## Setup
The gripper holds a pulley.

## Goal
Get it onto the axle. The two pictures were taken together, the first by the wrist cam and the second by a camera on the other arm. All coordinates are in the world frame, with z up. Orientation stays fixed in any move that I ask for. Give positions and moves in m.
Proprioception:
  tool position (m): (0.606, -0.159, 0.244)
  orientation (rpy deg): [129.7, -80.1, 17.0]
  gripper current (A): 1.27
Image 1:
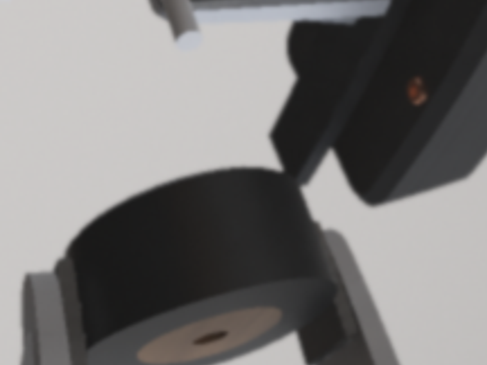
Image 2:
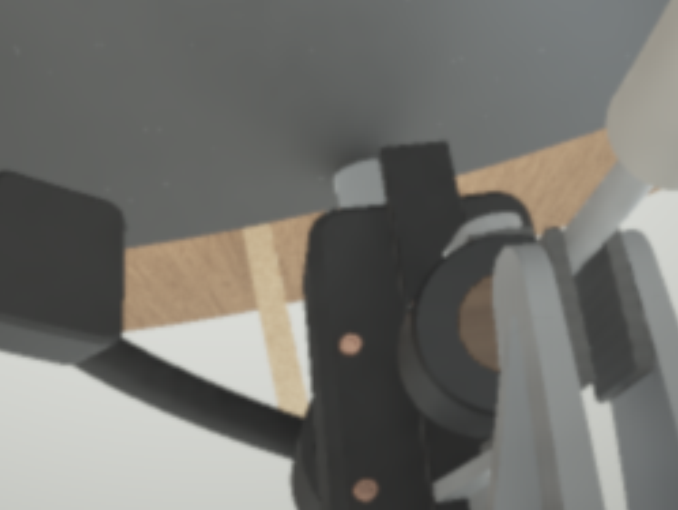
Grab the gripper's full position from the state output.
(0.606, -0.159, 0.244)
